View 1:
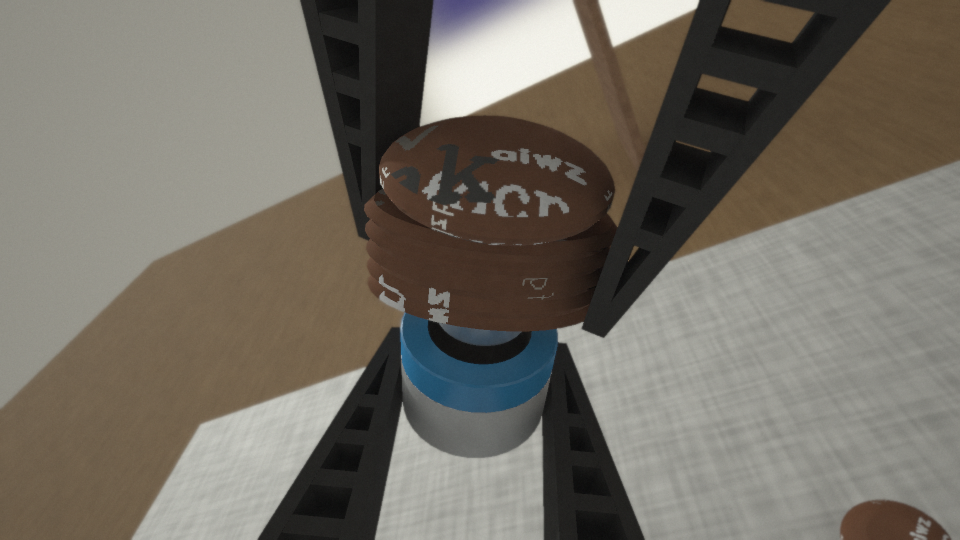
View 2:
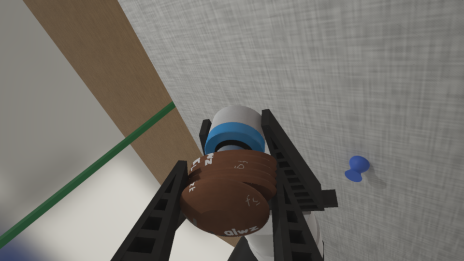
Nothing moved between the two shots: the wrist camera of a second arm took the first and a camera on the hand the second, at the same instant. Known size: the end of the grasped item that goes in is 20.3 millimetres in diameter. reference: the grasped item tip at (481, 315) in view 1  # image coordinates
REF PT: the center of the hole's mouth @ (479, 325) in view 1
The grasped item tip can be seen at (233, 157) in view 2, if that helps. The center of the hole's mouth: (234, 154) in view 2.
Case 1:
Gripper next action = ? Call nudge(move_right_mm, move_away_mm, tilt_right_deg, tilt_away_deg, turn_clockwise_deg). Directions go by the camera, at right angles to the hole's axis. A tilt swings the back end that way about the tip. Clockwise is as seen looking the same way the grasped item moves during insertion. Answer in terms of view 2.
nudge(0.0, 0.3, 0, 2, 0)
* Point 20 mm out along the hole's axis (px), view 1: (486, 251)
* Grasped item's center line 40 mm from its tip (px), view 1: (501, 140)
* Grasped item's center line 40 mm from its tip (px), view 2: (221, 221)
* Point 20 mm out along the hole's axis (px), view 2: (228, 182)
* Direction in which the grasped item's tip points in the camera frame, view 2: [0.13, -0.64, 0.76]
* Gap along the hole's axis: 2.8 mm
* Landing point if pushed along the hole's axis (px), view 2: (234, 153)
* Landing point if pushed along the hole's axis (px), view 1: (480, 325)
